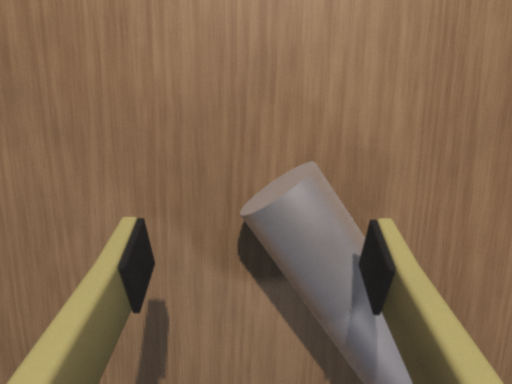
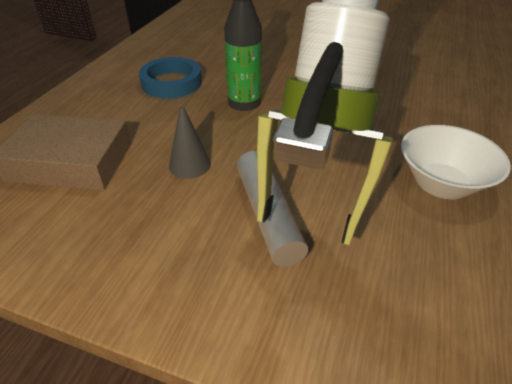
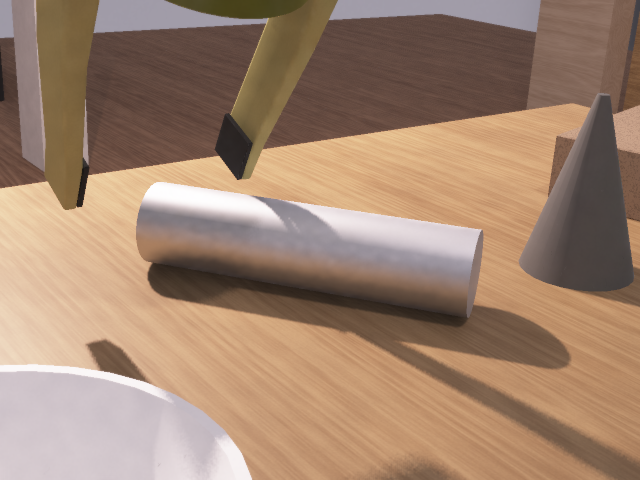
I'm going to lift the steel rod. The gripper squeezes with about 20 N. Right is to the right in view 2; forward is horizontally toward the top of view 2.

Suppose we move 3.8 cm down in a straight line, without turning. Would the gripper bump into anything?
Yes.
